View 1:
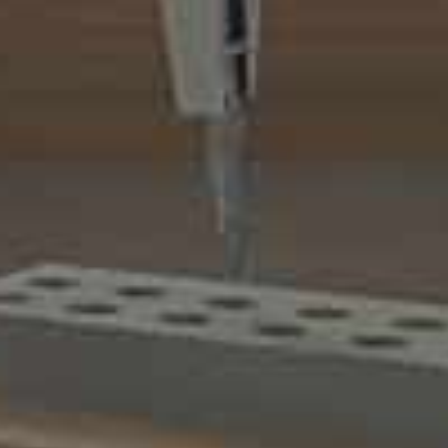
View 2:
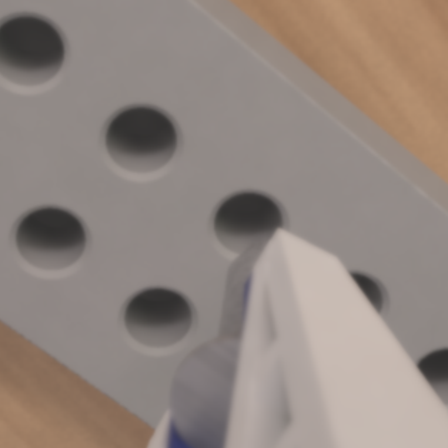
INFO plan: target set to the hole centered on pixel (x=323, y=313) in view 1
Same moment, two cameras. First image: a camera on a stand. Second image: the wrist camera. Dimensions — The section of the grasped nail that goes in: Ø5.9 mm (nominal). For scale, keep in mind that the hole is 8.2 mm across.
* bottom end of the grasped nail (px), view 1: [236, 274]
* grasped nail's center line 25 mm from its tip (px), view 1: [222, 120]
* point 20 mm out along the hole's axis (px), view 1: [328, 187]
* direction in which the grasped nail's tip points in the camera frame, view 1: [0.09, 0.99, 0.13]
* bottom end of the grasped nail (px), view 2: [257, 245]
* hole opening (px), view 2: [350, 305]
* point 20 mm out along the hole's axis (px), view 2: [372, 396]
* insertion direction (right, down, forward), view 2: [-0.07, -0.38, 0.92]
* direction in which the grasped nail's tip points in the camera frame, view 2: [0.03, -0.32, 0.95]
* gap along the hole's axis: 4.6 mm
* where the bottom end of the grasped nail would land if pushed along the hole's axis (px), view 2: [255, 227]
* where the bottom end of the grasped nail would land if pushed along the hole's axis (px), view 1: [235, 302]
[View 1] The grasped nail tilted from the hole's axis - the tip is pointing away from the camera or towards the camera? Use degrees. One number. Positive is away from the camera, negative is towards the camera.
-2
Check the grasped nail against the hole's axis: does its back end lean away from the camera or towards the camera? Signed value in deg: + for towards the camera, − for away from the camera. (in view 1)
-2
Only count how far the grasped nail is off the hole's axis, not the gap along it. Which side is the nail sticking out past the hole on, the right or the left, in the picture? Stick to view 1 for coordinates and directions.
left
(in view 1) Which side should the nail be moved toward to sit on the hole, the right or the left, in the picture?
right
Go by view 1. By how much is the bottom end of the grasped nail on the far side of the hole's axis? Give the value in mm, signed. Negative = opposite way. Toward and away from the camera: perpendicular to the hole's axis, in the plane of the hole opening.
6.8
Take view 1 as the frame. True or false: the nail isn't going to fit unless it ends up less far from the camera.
True
